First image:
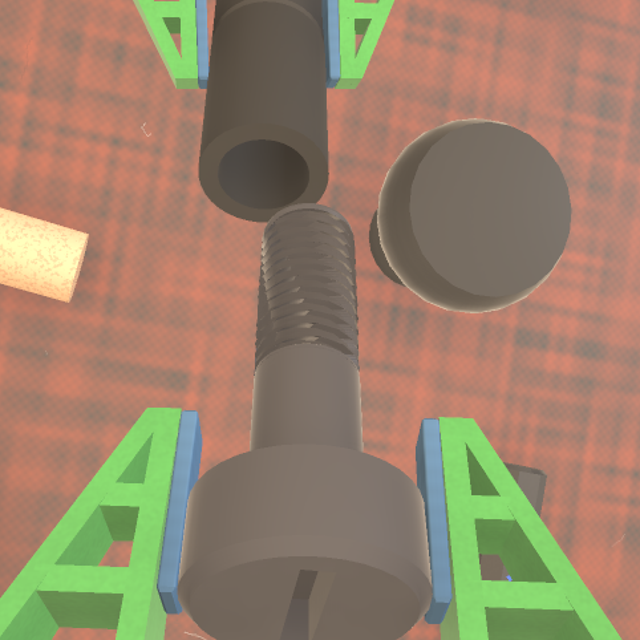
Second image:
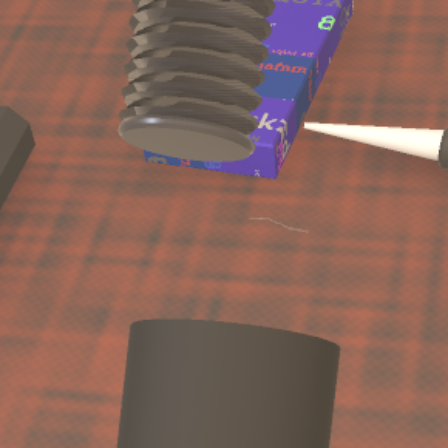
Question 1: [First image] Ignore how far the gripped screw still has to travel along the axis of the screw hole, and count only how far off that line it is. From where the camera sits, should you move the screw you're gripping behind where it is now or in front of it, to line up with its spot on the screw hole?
Behind
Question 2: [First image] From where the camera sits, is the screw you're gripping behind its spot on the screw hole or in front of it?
In front
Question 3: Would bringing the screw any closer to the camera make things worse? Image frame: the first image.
Yes
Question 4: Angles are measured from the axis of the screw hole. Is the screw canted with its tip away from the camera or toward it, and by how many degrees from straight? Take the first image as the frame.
Tip away from the camera, 5°
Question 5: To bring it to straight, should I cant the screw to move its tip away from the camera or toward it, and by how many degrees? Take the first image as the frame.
Tip toward the camera, 5°
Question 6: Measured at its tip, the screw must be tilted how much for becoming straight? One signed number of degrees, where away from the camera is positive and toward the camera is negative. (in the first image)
-5°
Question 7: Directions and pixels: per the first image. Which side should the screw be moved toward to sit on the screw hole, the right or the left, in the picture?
left
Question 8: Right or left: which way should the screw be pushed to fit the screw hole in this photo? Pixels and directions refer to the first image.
It should be pushed to the left.
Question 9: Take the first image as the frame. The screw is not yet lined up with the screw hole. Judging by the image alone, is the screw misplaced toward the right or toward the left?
Toward the right
